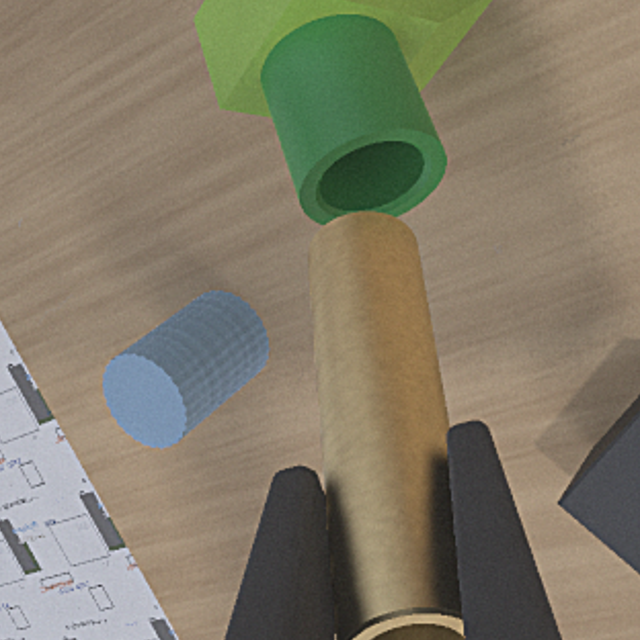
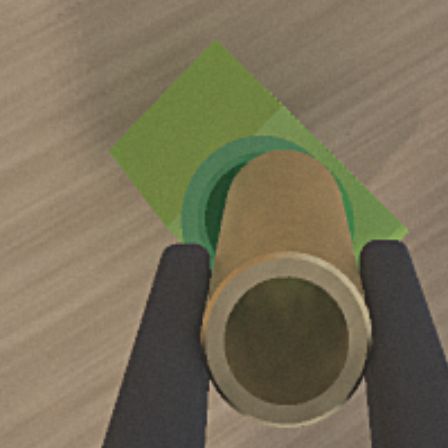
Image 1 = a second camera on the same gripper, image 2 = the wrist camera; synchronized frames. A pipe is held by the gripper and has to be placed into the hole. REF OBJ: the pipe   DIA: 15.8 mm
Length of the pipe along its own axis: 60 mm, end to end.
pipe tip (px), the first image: (363,253)
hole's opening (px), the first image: (374,180)
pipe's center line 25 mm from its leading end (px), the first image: (380,389)
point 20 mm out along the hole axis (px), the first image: (416,291)
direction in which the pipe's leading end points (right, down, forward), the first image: [-0.11, -0.58, 0.81]
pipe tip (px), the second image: (284,209)
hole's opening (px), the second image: (259,216)
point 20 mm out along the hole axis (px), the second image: (235,207)
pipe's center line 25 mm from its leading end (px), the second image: (285,252)
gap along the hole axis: 10.8 mm
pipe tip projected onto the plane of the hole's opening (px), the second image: (294,214)
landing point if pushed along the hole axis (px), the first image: (342,194)

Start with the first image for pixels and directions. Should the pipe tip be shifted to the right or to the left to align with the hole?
right

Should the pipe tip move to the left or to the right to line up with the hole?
right

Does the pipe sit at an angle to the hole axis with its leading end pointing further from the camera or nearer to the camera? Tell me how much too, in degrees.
further, 15 degrees

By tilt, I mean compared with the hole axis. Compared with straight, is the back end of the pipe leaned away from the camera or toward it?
Toward the camera
